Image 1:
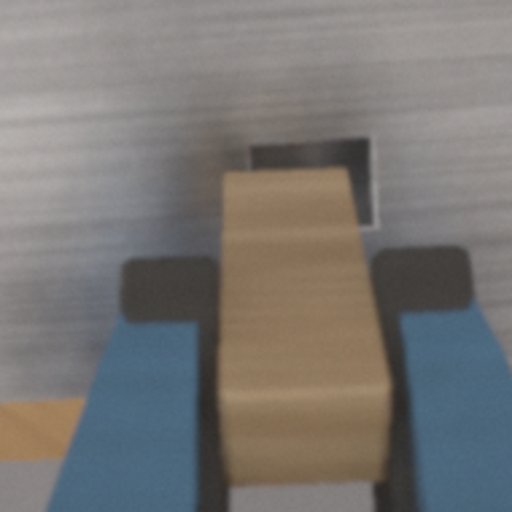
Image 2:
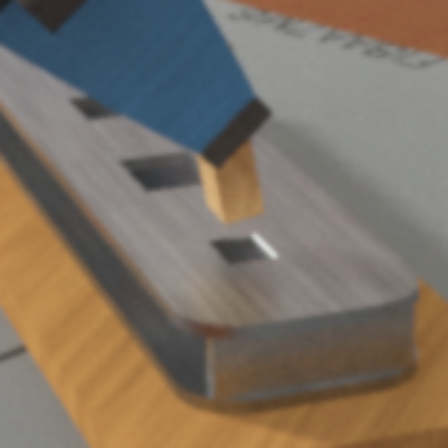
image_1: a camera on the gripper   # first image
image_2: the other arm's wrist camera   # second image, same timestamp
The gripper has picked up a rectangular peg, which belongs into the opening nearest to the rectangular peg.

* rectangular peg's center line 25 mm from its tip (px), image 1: (301, 395)
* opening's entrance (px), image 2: (241, 249)
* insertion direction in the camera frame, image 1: [0.00, -0.22, 0.97]
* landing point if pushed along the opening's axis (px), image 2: (236, 243)
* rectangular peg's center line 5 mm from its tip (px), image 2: (230, 183)
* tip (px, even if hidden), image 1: (286, 208)
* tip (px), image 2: (236, 211)

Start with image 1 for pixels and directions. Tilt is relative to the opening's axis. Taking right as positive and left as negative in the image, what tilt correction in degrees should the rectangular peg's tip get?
-4°
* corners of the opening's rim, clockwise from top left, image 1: (249, 146), (371, 137), (375, 226), (255, 235)

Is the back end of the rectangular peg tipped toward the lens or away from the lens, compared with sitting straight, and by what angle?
Away from the lens, 9°

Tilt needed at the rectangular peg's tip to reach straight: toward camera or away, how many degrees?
Away, 9°
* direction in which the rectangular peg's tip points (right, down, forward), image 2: [0.20, 0.91, 0.37]
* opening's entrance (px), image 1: (313, 187)
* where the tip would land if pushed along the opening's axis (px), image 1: (281, 188)
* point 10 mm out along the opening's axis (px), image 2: (241, 192)
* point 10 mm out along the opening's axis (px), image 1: (324, 223)
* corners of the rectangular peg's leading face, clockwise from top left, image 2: (211, 208), (245, 198), (262, 214), (227, 224)
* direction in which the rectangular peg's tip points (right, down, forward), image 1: [0.02, -0.38, 0.92]

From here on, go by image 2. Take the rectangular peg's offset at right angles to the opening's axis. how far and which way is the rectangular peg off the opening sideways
0.8 mm left

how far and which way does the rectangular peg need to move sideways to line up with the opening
0.8 mm right
